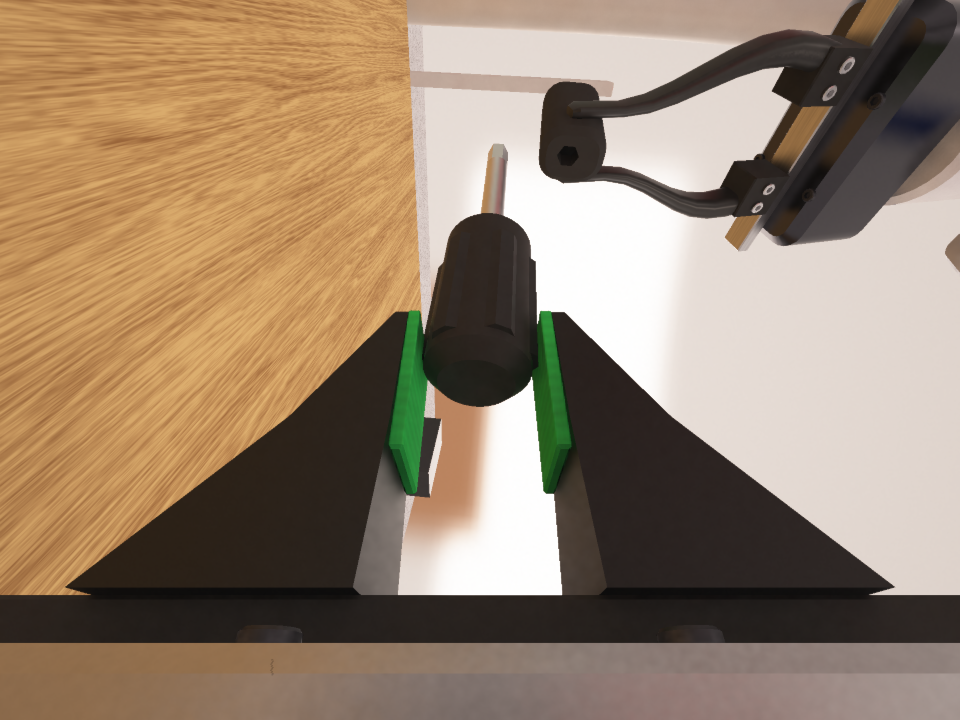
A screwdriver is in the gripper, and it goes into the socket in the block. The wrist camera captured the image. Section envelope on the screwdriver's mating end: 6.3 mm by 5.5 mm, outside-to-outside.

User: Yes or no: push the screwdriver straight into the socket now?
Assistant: No. Tilt the screwdriver's rear end 3° to the left, pivoting on its tip. Turn it 2° clockwise, as seen from its rear end. Move the screwdriver 22 mm to the right and 2 mm further from the camera. Then guide it straight in.
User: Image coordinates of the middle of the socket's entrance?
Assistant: (567, 156)
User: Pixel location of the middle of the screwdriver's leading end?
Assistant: (498, 152)
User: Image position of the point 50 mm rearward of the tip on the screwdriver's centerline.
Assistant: (489, 245)
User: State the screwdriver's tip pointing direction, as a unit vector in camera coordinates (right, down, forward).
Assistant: [0.07, -0.77, 0.63]
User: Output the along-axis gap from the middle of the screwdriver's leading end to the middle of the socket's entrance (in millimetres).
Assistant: 4 mm
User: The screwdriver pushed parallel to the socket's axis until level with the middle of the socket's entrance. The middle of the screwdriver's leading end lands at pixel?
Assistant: (499, 146)
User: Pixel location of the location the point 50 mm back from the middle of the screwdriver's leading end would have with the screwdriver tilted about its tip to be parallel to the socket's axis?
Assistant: (479, 245)
